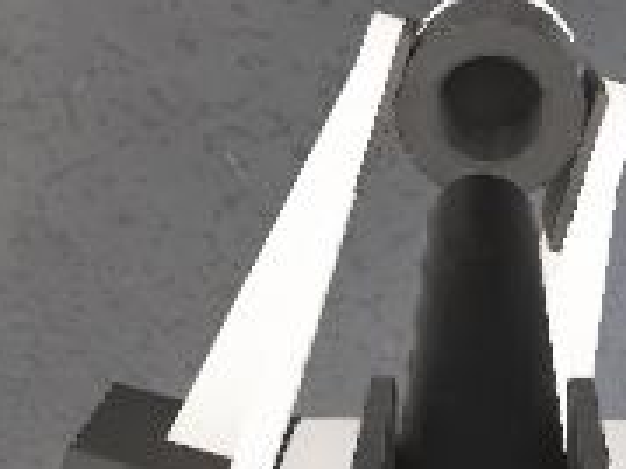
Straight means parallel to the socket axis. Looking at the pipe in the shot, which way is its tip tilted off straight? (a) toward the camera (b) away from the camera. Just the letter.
b

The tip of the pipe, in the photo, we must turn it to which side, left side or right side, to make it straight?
right

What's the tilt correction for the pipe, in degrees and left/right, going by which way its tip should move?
2° right

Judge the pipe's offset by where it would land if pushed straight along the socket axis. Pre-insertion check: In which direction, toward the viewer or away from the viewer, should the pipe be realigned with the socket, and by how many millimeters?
Toward the viewer, 5 mm
